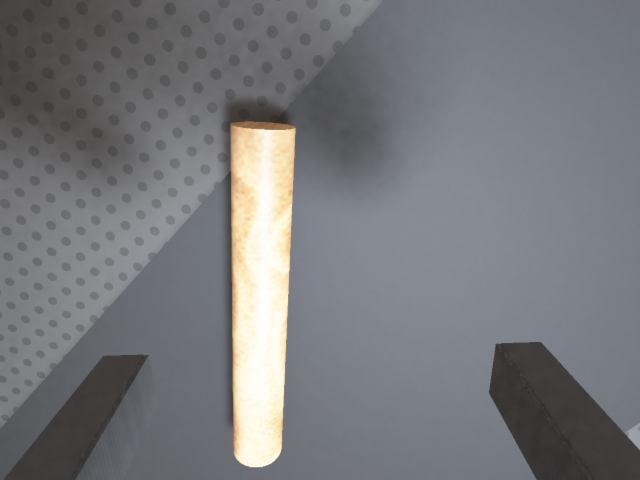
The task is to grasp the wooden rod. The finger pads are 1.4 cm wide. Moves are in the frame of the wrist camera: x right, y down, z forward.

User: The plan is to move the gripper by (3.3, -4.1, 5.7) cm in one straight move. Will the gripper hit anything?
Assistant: No

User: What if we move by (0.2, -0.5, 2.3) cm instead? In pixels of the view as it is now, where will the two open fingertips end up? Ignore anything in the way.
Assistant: (191, 336) and (466, 327)

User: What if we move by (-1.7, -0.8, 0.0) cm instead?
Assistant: (83, 344) and (421, 333)

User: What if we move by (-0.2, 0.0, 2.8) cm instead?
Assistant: (183, 349) and (447, 340)

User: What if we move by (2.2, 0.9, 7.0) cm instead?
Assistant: (277, 345) and (476, 338)

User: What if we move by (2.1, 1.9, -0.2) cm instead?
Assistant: (243, 464) and (587, 453)

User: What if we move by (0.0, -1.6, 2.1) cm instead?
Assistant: (182, 299) and (462, 290)

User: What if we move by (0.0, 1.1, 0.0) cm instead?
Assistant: (154, 424) and (491, 413)

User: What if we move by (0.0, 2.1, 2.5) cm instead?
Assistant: (186, 425) and (457, 416)
